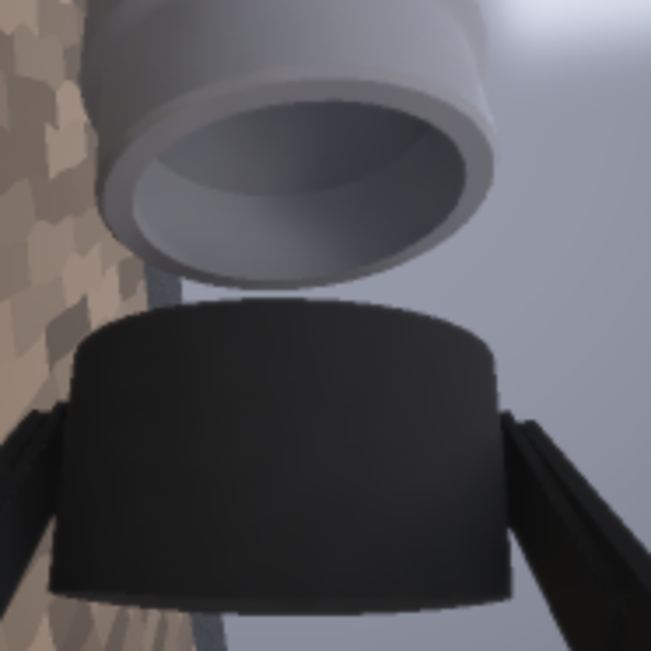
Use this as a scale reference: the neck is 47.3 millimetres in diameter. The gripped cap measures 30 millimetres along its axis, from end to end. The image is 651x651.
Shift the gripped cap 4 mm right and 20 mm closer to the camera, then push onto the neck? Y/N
No. Swing the gripped cap's back end 6° right, pivoting on its leading end. Then make that move, and slide it straight on.
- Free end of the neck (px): (301, 205)
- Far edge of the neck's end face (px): (307, 288)
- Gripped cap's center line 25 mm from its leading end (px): (280, 571)
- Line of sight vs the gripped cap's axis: 72°
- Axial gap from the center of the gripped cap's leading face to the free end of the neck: 14 mm
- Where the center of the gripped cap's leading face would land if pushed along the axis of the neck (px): (274, 283)
